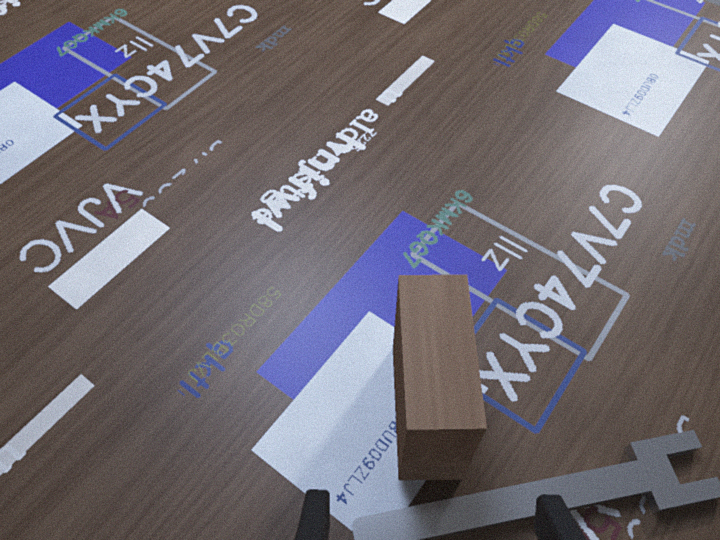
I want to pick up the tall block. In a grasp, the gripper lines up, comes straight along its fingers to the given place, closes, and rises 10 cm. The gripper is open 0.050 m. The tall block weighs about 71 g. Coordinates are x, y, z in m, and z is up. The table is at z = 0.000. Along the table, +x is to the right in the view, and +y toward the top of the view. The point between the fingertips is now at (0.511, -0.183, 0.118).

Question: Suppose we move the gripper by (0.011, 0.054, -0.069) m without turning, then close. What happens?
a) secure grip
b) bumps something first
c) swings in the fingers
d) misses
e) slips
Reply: a
